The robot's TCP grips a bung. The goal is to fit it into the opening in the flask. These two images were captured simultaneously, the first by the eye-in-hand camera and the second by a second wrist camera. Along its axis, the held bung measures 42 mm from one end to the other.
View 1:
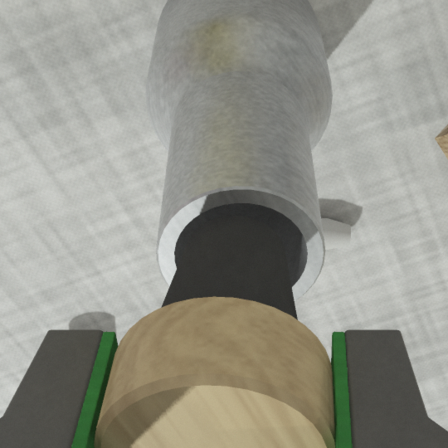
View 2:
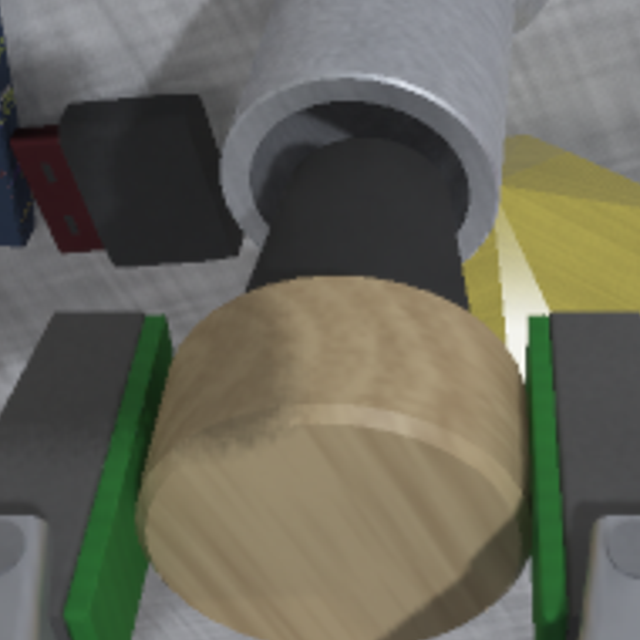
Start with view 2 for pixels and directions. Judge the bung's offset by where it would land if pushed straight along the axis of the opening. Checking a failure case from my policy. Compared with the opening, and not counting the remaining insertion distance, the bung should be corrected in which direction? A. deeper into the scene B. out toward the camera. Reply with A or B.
B
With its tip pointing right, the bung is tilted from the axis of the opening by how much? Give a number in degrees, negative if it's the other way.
-4
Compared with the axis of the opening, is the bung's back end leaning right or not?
Yes
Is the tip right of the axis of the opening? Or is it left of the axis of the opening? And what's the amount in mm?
Right, 1.1 mm
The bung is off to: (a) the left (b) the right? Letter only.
b
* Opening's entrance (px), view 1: x=241, y=257
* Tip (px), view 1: x=235, y=255
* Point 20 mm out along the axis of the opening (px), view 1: x=242, y=339
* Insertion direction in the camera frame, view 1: [-0.06, -0.60, 0.80]
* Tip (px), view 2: x=368, y=202
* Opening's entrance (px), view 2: x=359, y=190
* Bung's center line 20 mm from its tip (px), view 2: x=354, y=342
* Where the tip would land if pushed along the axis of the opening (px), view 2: x=368, y=198
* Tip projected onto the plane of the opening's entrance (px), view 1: x=235, y=252
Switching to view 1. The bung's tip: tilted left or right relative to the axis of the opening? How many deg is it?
Right, 4°
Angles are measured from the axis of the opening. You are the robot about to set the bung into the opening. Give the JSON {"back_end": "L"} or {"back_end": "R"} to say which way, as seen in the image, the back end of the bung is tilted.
{"back_end": "L"}
